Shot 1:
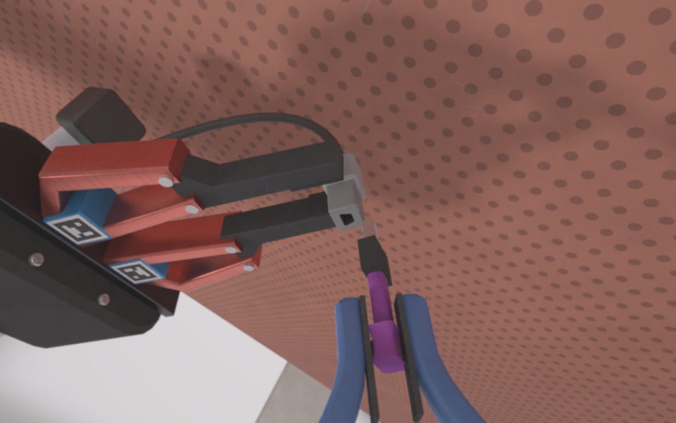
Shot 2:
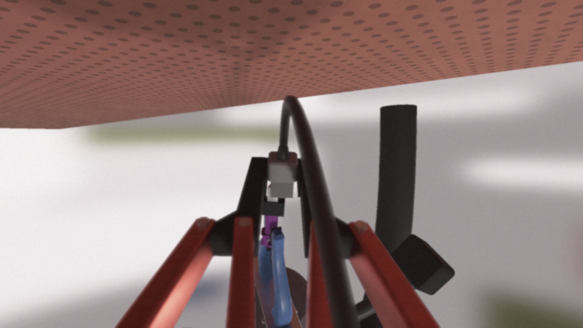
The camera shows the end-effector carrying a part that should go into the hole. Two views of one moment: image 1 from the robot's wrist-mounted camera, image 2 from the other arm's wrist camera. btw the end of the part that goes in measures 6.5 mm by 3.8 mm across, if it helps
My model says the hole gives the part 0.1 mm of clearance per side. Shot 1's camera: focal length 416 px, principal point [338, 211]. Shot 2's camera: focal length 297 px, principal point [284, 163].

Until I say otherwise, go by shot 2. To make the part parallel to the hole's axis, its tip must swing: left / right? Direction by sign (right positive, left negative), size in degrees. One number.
-1.3
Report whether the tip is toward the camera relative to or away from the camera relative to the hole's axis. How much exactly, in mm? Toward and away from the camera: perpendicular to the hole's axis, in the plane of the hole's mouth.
6.3 mm away
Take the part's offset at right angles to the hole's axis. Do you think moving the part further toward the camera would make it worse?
No
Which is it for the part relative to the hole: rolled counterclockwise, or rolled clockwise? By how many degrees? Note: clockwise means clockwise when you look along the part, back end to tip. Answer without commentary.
2.9° counterclockwise
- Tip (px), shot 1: [369, 223]
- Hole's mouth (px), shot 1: [347, 218]
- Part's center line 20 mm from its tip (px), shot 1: [376, 274]
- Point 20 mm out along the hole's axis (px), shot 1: [352, 269]
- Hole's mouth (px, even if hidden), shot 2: [281, 192]
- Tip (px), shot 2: [273, 185]
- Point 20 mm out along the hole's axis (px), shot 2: [280, 218]
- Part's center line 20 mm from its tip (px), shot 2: [272, 211]
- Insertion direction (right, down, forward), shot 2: [0.03, -0.82, -0.57]
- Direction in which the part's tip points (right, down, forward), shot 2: [0.05, -0.82, -0.56]
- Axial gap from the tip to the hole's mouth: 0.2 mm
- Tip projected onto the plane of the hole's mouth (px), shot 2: [273, 185]
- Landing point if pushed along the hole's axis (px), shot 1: [368, 222]
